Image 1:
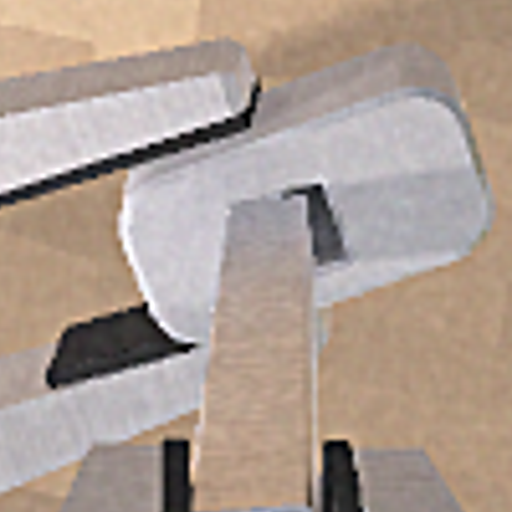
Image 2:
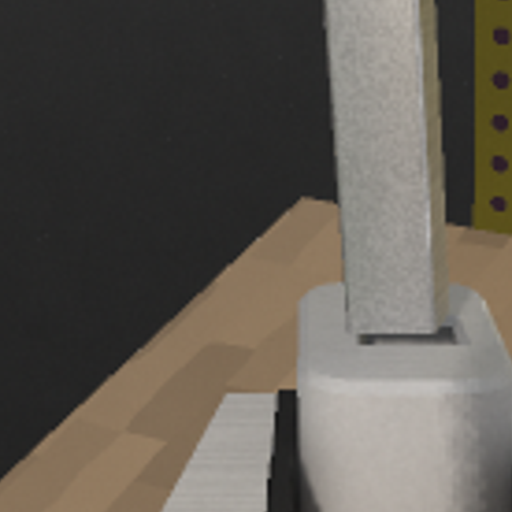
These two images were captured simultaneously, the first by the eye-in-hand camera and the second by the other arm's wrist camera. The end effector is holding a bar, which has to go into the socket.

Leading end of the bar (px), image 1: x=271, y=237
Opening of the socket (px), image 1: x=295, y=236
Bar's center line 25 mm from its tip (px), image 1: x=267, y=297
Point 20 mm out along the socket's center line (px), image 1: x=298, y=292
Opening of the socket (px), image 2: x=410, y=329
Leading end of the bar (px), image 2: x=399, y=321
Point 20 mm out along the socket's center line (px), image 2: x=413, y=153
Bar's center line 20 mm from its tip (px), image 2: x=388, y=141
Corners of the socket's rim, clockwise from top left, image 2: x=363, y=318, x=452, y=317, x=461, y=341, x=366, y=342
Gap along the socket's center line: 2 mm
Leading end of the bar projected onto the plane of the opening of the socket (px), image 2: x=399, y=336
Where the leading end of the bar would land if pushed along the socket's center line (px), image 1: x=270, y=233

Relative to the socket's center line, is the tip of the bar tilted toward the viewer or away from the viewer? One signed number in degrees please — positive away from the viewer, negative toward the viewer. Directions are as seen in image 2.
0.3

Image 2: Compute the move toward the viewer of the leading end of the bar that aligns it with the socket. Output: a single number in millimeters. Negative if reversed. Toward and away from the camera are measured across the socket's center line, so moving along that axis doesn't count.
-3

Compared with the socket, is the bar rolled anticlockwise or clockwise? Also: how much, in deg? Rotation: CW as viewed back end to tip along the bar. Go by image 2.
14.6 degrees clockwise

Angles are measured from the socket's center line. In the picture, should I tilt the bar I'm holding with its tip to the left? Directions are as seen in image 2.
Yes

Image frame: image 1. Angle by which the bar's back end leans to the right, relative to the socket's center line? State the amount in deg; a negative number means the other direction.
-1.2

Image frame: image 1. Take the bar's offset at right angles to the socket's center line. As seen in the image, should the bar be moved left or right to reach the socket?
Right

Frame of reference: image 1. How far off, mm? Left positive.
3 mm
